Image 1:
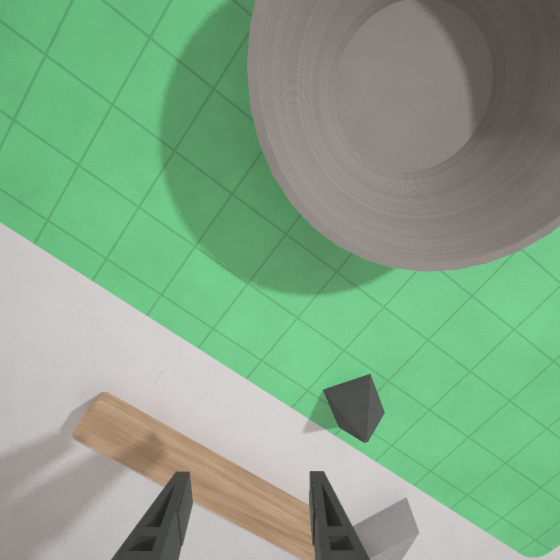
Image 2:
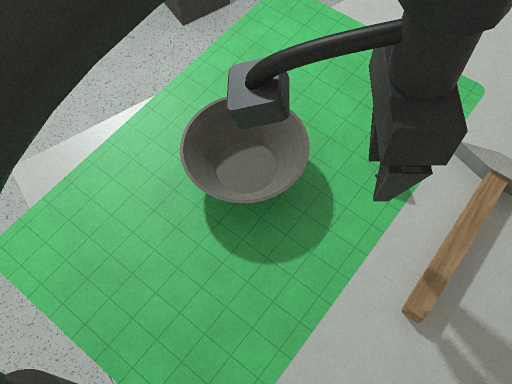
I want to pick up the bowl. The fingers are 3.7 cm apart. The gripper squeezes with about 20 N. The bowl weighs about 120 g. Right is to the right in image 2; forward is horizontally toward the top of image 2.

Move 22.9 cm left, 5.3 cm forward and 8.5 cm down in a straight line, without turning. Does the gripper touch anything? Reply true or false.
true
